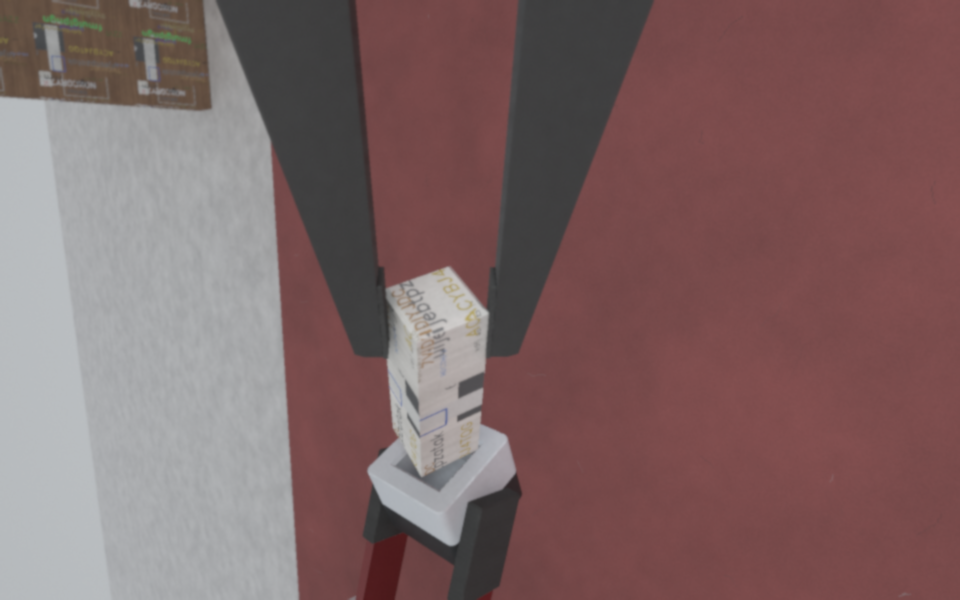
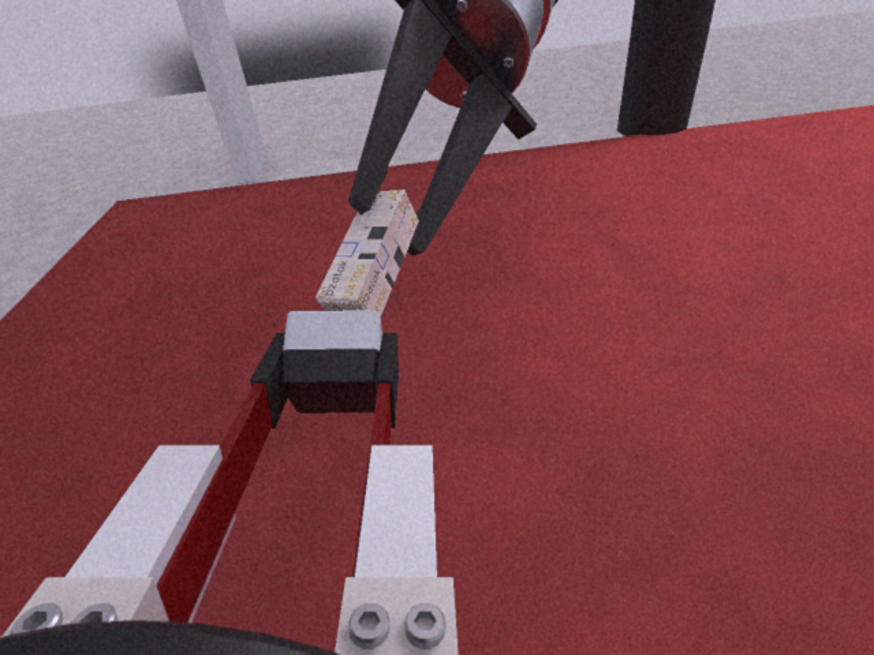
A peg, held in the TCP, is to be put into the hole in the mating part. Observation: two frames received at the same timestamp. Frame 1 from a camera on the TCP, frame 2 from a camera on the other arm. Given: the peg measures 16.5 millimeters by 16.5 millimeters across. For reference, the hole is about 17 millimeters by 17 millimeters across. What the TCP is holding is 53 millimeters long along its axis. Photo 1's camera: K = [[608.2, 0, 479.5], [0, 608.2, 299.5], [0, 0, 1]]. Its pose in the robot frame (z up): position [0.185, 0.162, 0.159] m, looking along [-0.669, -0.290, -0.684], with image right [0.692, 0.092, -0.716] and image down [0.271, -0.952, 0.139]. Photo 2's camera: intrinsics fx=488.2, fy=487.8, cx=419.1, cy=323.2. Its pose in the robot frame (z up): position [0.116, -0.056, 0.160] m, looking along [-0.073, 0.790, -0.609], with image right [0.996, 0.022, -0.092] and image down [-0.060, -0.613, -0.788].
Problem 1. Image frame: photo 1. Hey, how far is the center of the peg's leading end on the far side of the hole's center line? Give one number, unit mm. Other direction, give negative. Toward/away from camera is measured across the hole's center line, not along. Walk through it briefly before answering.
Photo 1: tip at (435, 441), hole at (436, 453)
Photo 2: tip at (345, 315), hole at (339, 331)
Let g be the gap along the axis, d the offset away from photo 1's camera, and s the offset to the right in photo 1
s ≈ 0.7 mm
In photo 1 it looks 3.1 mm out along the axis: 0.7 g + 0.71 d = 3.1
In photo 2 it looks 5.7 mm out along the axis: 0.89 g - 0.3 d - 0.34 s = 5.7
Solving: g = 6.1 mm, d = -1.7 mm
Answer: -1.7
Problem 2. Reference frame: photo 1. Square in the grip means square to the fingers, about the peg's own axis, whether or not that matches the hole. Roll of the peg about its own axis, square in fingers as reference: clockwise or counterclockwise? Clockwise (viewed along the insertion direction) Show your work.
Across its tip, its midline runs from (411, 452) to (458, 430)
Square in the fingers, that would run from (408, 441) to (461, 440)
So it's rolled about 28° counterclockwise
Answer: Counterclockwise
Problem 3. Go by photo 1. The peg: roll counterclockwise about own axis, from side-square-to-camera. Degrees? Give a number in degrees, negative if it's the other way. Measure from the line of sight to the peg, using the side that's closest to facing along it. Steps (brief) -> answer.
Across its tip, its midline runs from (411, 452) to (458, 430)
Square to the camera, that would run from (408, 441) to (461, 440)
So it's rolled about 28° counterclockwise
Answer: 28
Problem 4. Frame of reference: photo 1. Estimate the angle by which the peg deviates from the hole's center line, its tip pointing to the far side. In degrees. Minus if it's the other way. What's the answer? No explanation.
15
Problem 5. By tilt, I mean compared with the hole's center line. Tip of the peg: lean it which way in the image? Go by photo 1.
Right
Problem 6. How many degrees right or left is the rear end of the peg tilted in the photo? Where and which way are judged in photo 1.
11° right.
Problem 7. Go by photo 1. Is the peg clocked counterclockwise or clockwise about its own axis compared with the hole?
Clockwise
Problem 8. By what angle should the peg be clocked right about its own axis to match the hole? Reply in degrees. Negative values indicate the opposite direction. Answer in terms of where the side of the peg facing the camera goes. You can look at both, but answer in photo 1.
21
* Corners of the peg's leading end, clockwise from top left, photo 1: (399, 432), (445, 411), (471, 450), (423, 473)
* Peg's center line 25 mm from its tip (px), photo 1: (434, 383)
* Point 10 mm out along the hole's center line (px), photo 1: (427, 427)
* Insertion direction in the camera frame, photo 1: [0.21, 0.81, 0.55]
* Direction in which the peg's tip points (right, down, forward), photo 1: [-0.05, 0.71, 0.70]
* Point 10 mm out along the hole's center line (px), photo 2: (340, 305)
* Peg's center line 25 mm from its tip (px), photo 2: (370, 259)
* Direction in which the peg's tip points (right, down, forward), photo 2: [-0.29, 0.83, -0.47]
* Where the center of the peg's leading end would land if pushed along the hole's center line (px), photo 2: (344, 330)
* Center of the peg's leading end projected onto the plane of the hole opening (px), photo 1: (440, 456)
